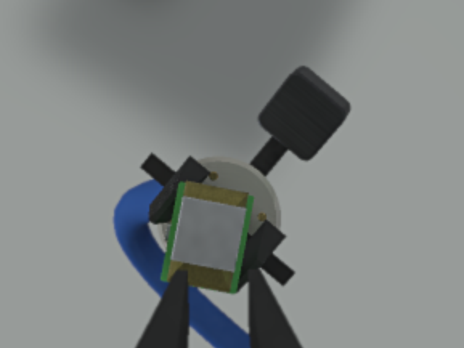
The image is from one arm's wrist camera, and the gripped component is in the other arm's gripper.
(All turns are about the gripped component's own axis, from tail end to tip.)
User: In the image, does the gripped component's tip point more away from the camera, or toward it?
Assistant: toward
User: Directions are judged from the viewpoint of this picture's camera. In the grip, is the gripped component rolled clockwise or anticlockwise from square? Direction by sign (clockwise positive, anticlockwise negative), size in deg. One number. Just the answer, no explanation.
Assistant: -29
